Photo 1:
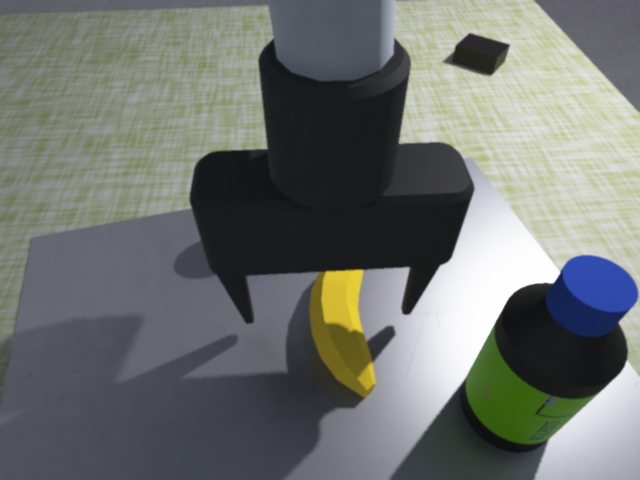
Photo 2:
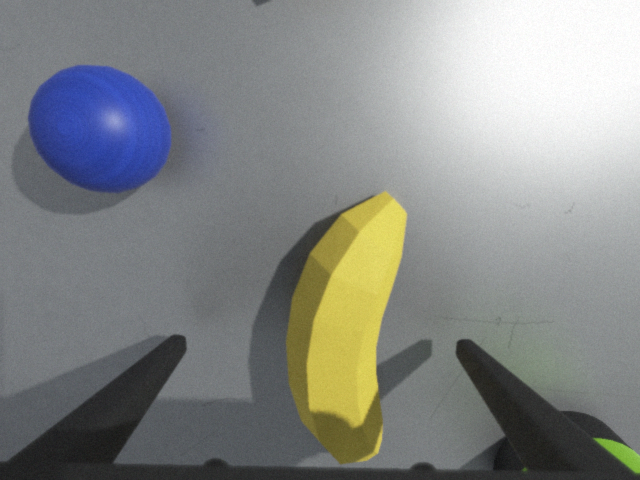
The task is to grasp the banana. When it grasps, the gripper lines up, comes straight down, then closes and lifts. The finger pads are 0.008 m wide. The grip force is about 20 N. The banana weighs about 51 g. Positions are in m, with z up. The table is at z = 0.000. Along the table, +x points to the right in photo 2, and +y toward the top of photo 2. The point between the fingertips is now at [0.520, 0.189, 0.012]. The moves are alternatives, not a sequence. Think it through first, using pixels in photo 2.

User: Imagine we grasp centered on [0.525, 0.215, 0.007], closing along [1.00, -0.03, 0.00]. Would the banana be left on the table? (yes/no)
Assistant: Open fingertips: [201, 267] and [472, 275]
Their height above the table: 0.007 m
Way in: clear.
The fingers overlap it by 0.020 m from their tips.
Width at the pads: 0.032 m
Once gripped, the pads press on it about 15° from head-on.
Weight: about 51 g
Center of mass: [342, 343], 0.025 m horizontally from the middle of where it's gripped
The pads can hold that.
Answer: no

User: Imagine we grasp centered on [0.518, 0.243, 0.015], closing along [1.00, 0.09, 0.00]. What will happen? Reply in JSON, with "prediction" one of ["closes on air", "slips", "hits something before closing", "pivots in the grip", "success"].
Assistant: Open fingertips: [164, 207] and [467, 180]
Their height above the table: 0.015 m
Way in: clear.
Between the pads: nothing. They close 0.004 m to the side of it.
Answer: {"prediction": "closes on air"}

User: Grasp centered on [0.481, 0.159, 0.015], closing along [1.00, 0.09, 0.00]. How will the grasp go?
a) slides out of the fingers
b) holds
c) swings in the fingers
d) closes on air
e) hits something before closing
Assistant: Open fingertips: [89, 429] and [347, 411]
Their height above the table: 0.015 m
Way in: a finger hits the banana at [351, 426].
Answer: e

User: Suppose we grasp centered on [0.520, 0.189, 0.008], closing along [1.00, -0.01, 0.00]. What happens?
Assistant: Open fingertips: [192, 336] and [454, 340]
Their height above the table: 0.008 m
Way in: clear.
The fingers overlap it by 0.020 m from their tips.
Width at the pads: 0.031 m
Once gripped, the pads press on it head-on.
Weight: about 51 g
Center of mass: [342, 343], 0.004 m horizontally from the middle of where it's gripped
The pads can hold that.
Answer: It's held firmly, and lifts cleanly.

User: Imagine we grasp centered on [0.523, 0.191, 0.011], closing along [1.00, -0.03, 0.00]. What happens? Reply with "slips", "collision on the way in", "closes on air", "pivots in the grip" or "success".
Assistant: Open fingertips: [196, 334] and [465, 342]
Their height above the table: 0.011 m
Way in: clear.
The fingers overlap it by 0.016 m from their tips.
Width at the pads: 0.031 m
Once gripped, the pads press on it head-on.
Weight: about 51 g
Center of mass: [342, 343], 0.004 m horizontally from the middle of where it's gripped
The pads can hold that.
Answer: success
